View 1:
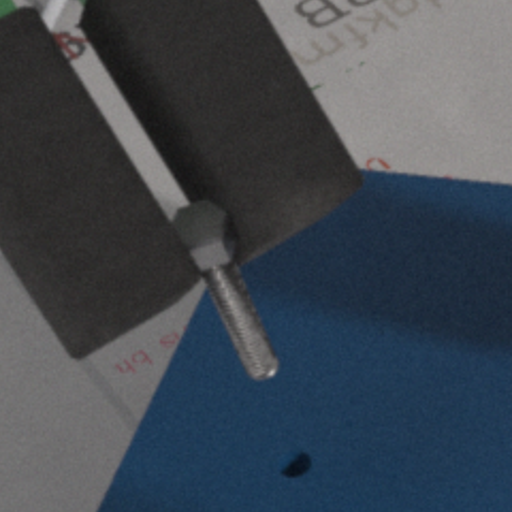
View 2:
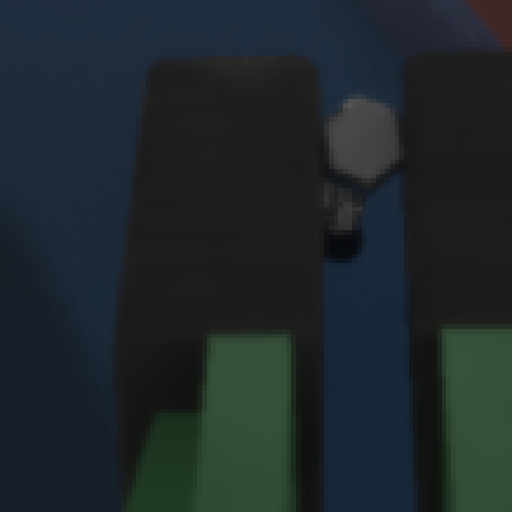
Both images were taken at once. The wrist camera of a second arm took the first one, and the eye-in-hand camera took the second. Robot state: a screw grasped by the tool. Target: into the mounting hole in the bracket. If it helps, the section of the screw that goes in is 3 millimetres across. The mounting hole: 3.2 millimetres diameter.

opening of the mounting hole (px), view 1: (294, 464)
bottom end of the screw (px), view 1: (262, 366)
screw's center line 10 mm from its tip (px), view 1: (230, 294)
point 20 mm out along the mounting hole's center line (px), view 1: (245, 315)
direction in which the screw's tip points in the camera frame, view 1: [0.12, 0.49, 0.87]
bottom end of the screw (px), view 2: (338, 209)
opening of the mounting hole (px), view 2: (340, 239)
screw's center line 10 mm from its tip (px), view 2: (351, 175)
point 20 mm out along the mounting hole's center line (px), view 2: (336, 196)
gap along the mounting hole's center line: 13.8 mm
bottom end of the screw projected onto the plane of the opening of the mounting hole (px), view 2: (341, 238)
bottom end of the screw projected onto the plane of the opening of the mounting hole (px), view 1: (294, 465)
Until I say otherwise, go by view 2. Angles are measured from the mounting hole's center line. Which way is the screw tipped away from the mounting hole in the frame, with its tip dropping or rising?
dropping
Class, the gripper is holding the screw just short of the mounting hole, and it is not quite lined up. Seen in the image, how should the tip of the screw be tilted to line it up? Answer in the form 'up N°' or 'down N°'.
up 4°
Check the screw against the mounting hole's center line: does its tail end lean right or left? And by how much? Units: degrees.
5° right
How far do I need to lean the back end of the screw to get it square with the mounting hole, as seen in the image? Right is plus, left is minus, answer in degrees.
-5°
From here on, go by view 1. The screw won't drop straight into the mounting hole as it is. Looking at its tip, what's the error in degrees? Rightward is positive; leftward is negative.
+4°
